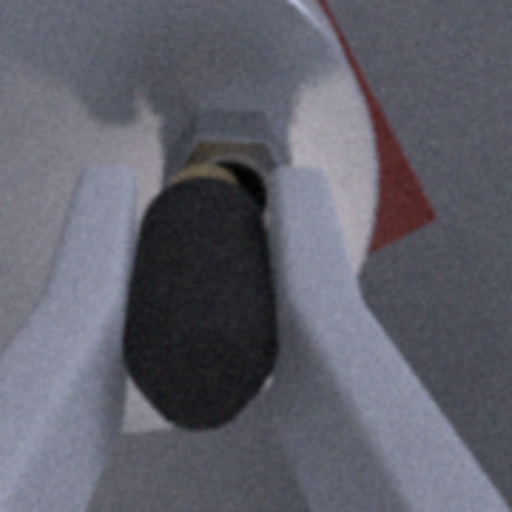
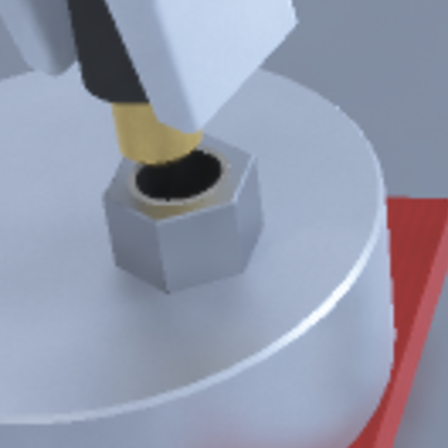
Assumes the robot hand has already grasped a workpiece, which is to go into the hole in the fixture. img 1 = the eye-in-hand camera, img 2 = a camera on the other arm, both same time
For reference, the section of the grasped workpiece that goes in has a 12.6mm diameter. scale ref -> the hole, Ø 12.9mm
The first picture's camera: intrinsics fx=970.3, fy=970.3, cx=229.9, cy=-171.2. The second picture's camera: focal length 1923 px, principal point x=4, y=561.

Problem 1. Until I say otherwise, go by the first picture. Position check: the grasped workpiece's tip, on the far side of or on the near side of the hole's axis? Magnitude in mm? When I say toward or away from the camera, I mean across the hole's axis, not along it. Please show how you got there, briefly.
The first picture: tip at x=203, y=196, hole at x=229, y=197
The second picture: tip at x=162, y=149, hole at x=178, y=174
Let g be the gap along the axis, d the offset away from the first picture's camera, and s the offset to the right in the first picture
s ≈ -4.2 mm
In the first picture it looks -0.4 mm out along the axis: 0.43 g + 0.9 d + 0.03 s = -0.4
In the second picture it looks 4.1 mm out along the axis: 0.83 g - 0.37 d - 0.42 s = 4.1
Solving: g = 2.2 mm, d = -1.4 mm
Answer: near side, 1.4 mm
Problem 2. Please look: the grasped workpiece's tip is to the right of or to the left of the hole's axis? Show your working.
Tip at x=203, y=196, hole at x=229, y=197
Gap along the axis ≈ 2.1 mm
Pushed straight in, it lands at x=203, y=190
Its miss has a component of 25.4 px left
Scale that way ≈ 5.99 px/mm
Offset = 25.4 / 5.99 = 4.2 mm
Answer: left
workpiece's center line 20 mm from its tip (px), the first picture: x=202, y=259
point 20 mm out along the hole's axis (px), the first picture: x=232, y=260
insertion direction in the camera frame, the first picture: [-0.02, -0.08, 1.00]
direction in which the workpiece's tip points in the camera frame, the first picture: [-0.02, -0.08, 1.00]
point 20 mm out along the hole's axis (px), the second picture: x=159, y=55
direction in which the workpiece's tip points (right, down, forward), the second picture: [0.20, 0.70, 0.69]
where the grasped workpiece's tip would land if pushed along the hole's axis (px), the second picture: x=164, y=161
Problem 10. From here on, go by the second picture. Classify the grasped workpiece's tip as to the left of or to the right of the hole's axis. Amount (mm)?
left, 1.8 mm
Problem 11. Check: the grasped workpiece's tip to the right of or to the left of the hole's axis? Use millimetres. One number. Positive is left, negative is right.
1.8
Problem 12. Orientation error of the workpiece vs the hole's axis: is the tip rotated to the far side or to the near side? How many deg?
0 deg
